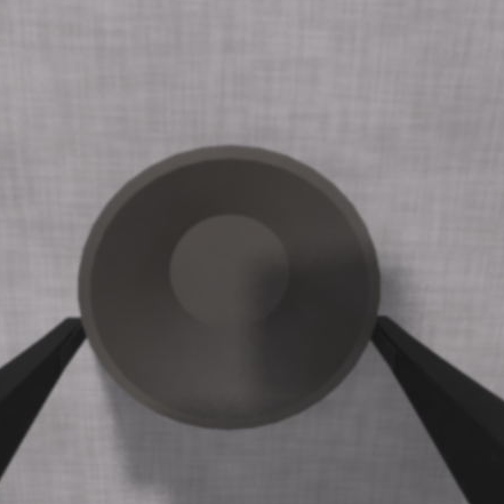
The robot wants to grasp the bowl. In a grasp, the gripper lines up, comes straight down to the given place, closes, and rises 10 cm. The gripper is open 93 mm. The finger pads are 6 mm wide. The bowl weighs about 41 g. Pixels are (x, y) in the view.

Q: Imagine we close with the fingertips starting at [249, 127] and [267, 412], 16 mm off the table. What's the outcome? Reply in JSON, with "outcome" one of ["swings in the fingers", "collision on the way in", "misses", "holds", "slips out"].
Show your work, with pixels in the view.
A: Way in: clear.
The fingers overlap it by 10 mm from their tips.
Width at the pads: 84 mm
Once gripped, the pads press on it about 10° from head-on.
Weight: about 41 g
Center of mass: [229, 281], 9 mm horizontally from the middle of where it's gripped
The pads can hold that.
Answer: {"outcome": "holds"}
